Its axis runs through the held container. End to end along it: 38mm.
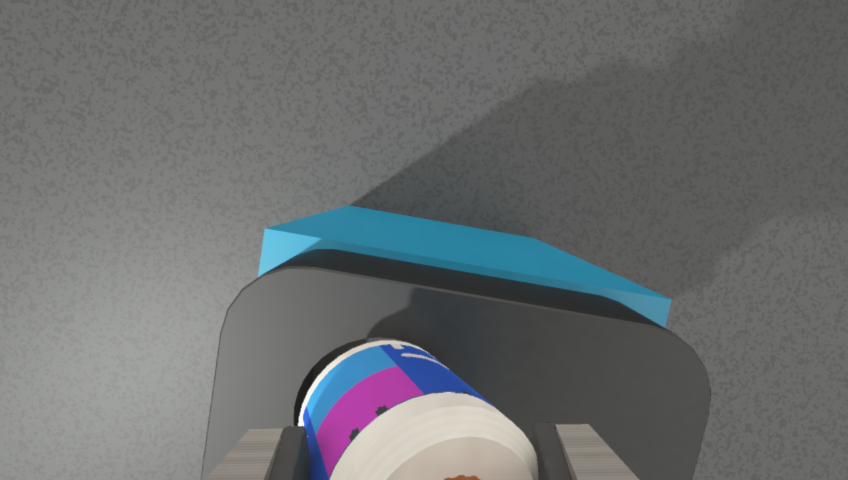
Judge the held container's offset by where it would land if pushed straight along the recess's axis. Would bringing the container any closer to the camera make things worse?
Yes
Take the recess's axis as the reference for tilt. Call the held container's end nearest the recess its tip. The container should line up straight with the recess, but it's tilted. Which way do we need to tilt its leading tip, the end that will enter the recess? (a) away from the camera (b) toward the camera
b
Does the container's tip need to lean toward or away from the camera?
It needs to lean toward the camera.
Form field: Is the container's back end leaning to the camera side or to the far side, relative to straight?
The back end leans 5° to the camera side.
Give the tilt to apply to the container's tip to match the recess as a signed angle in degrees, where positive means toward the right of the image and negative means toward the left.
+19°
